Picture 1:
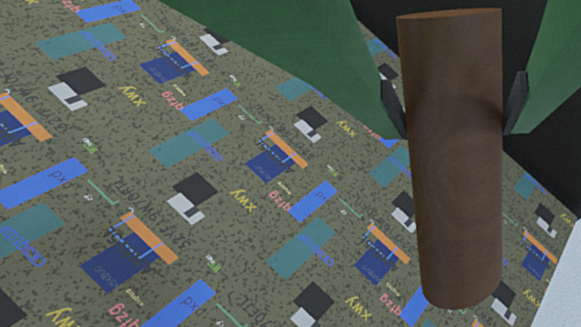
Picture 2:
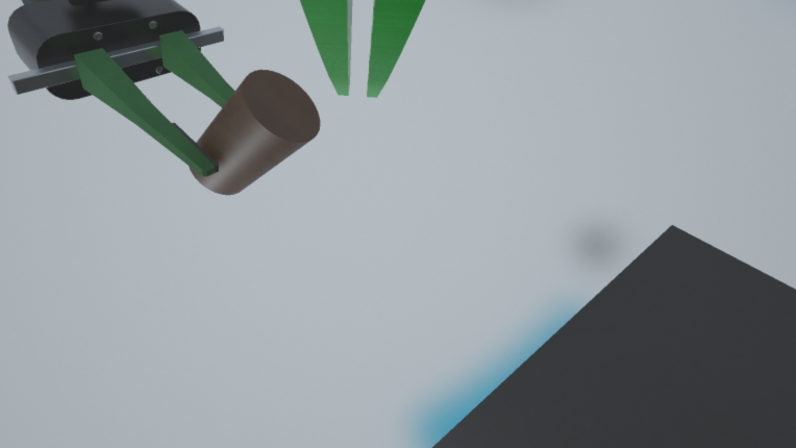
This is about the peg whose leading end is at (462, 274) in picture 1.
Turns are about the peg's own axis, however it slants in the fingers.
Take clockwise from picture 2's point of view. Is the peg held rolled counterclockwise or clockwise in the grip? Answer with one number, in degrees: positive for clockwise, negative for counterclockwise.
-26

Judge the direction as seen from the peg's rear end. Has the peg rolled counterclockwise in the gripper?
No

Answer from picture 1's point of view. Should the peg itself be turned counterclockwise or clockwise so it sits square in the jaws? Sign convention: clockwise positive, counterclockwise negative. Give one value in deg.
-26

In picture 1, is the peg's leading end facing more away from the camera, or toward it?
Away

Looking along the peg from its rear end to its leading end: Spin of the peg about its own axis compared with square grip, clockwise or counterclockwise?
Clockwise
